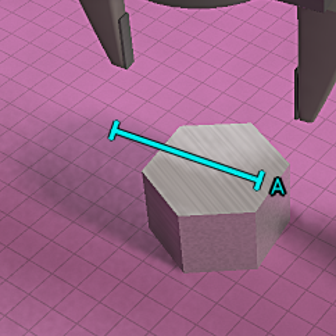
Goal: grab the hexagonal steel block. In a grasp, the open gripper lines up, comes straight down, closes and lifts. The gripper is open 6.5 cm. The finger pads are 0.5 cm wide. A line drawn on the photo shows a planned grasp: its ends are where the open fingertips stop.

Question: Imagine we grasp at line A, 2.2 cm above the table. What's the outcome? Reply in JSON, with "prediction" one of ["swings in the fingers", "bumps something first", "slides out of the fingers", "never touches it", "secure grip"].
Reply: {"prediction": "bumps something first"}
